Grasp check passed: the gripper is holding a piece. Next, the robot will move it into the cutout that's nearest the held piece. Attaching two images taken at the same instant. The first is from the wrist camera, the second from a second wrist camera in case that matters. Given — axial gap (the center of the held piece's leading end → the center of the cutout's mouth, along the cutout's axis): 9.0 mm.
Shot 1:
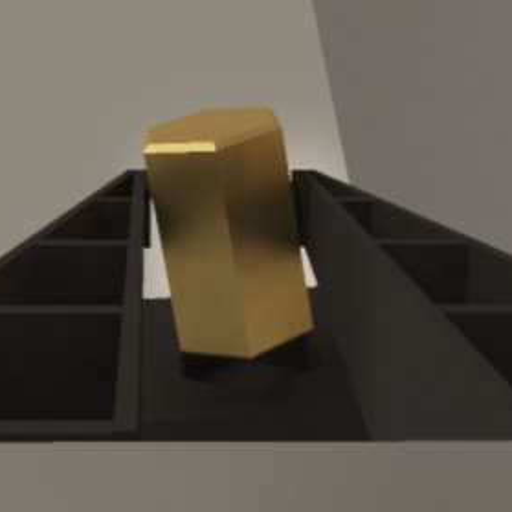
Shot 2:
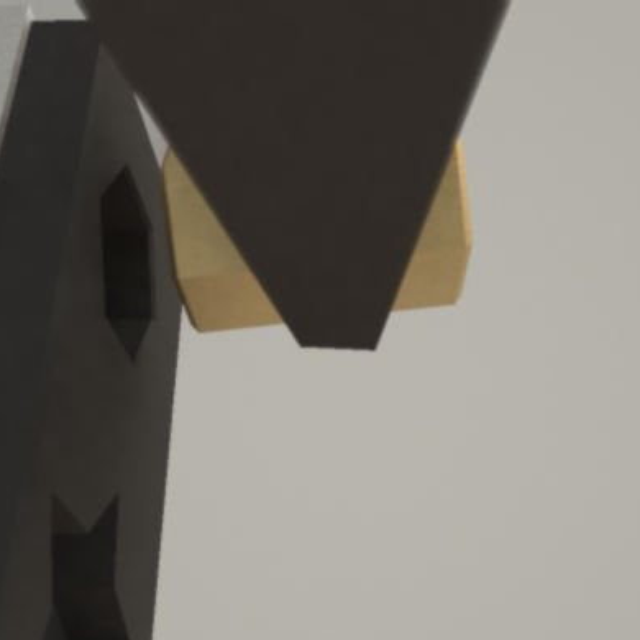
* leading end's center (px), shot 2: (179, 237)
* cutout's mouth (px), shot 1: (247, 353)
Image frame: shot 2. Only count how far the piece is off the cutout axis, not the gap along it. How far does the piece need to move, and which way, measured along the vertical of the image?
4.5 mm toward the bottom
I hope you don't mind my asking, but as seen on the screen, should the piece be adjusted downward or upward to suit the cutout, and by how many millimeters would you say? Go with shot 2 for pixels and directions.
Downward, 4.5 mm
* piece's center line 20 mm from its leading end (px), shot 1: (228, 236)
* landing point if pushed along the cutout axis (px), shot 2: (121, 238)
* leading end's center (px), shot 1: (244, 327)
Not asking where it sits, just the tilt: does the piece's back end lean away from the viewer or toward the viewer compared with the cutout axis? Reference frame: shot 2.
away
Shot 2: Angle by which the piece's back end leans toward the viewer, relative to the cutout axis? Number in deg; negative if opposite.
-3.4
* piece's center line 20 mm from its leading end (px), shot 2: (306, 223)
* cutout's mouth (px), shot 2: (132, 267)
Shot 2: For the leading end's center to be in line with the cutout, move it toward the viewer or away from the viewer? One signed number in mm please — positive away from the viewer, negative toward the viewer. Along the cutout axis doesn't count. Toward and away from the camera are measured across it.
4.5
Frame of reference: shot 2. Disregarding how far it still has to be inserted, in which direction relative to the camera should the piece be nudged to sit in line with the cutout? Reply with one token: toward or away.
away
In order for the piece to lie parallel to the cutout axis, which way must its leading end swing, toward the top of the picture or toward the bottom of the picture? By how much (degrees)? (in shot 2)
4.7° up
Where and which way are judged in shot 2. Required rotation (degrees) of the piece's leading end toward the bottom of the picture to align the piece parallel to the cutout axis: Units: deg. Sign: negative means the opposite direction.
-4.7
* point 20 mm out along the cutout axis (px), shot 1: (242, 265)
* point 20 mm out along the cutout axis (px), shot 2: (254, 264)
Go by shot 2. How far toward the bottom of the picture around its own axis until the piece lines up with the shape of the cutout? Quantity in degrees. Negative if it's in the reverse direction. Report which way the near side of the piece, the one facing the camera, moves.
-0.2
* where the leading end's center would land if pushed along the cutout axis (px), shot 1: (246, 368)
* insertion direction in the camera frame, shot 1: [0.08, 0.97, 0.25]
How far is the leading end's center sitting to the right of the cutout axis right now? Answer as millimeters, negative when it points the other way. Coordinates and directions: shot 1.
-0.5
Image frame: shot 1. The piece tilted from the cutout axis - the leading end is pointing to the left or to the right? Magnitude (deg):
5.8° right
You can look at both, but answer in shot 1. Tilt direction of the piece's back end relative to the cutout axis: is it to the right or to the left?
left
